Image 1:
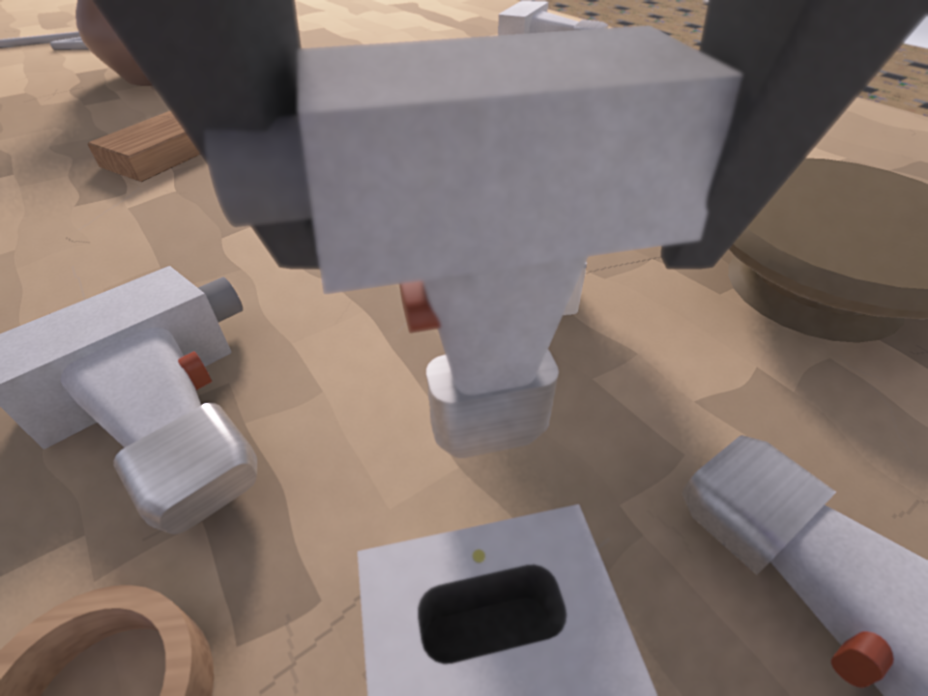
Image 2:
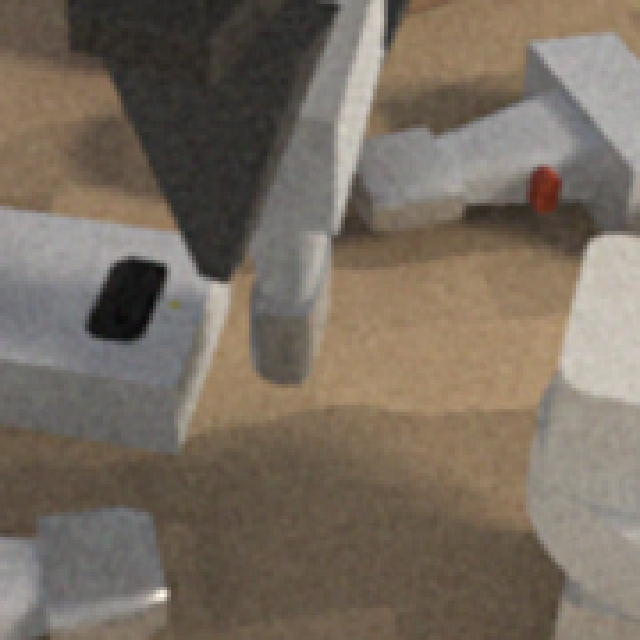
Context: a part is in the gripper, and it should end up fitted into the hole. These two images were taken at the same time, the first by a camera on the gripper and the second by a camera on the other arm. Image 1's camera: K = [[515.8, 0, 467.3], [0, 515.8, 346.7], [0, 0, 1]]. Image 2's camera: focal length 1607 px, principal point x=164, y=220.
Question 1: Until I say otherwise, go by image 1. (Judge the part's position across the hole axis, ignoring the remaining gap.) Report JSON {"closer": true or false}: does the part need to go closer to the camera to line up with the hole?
{"closer": true}
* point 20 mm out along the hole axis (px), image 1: x=497, y=550
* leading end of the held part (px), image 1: x=489, y=433
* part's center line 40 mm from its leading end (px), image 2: x=293, y=152

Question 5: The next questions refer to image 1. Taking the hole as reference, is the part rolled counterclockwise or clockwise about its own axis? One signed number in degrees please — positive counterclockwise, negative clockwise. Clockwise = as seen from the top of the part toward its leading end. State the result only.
0.9

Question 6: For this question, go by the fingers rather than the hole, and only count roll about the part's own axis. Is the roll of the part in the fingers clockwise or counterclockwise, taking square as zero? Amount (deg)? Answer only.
counterclockwise, 13.5°
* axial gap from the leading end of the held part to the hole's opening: 1.5 mm
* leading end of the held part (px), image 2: x=289, y=348
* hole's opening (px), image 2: x=128, y=298

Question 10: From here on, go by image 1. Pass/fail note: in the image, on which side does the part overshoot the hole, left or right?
Left

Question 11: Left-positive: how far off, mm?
2.2 mm
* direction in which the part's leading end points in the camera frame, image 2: [0.04, 0.76, 0.65]
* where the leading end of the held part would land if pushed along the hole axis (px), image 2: x=289, y=354
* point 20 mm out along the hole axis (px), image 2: x=121, y=207

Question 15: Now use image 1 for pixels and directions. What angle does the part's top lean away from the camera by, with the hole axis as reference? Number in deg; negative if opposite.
0.0
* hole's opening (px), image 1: x=491, y=611
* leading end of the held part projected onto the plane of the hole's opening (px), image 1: x=489, y=437

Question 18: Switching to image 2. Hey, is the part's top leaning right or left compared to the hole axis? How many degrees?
0.0°
